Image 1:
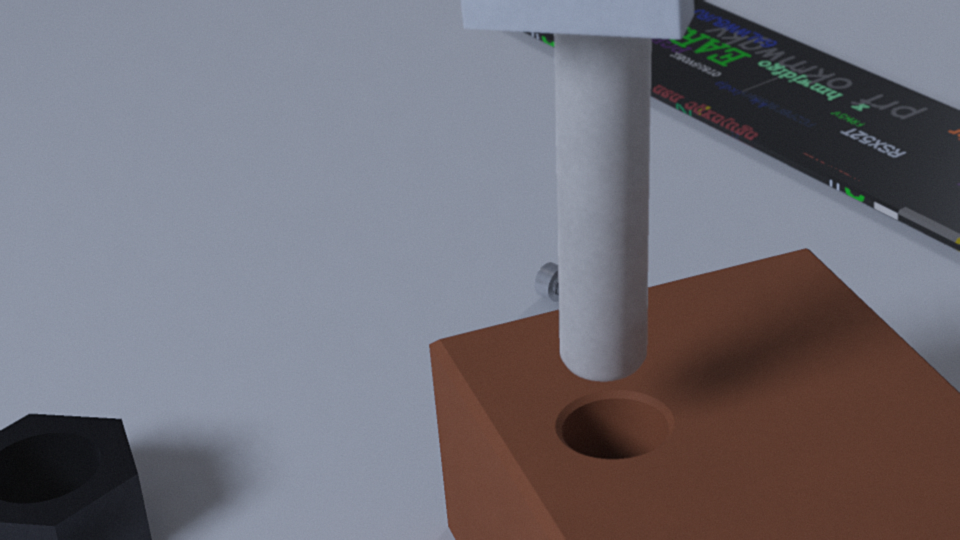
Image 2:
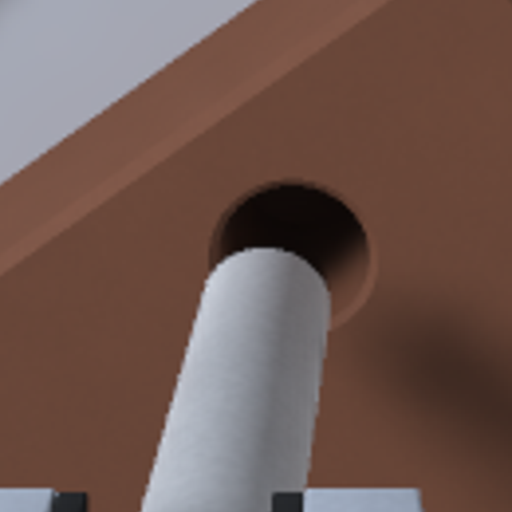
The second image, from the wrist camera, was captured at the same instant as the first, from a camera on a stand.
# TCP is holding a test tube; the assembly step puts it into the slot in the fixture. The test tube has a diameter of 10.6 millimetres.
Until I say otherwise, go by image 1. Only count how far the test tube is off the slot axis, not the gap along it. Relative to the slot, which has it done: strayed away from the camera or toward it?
toward
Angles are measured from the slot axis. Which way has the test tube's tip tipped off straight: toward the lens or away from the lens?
Away from the lens, by 3.0°.
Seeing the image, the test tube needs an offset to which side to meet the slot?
The right
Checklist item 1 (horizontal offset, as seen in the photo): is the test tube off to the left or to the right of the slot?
Left
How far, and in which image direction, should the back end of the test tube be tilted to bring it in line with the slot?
2.2° to the left
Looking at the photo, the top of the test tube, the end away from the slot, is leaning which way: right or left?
right
